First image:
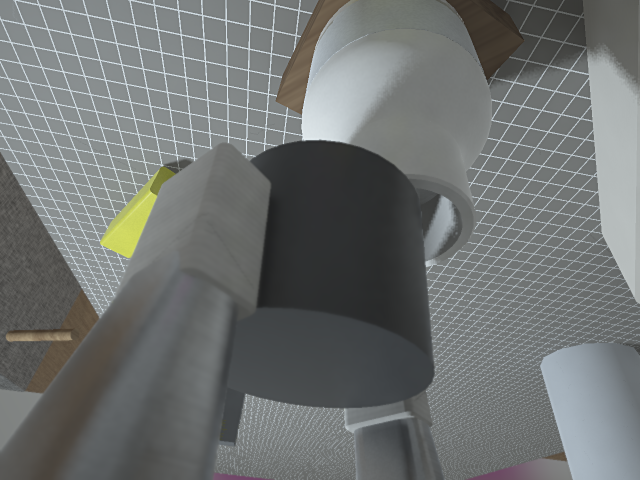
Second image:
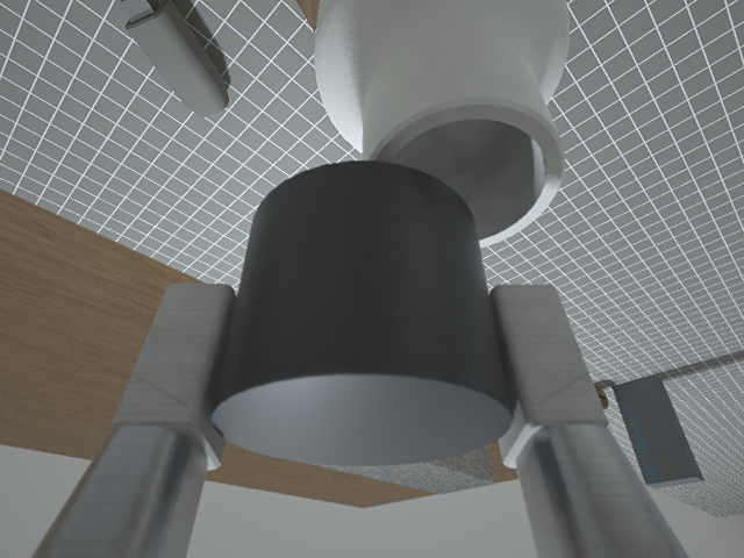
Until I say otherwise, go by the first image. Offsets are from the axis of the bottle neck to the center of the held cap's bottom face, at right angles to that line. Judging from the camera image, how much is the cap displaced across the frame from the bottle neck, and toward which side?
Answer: 15.8 mm toward the left
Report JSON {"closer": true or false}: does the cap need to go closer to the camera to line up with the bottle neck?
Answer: {"closer": false}
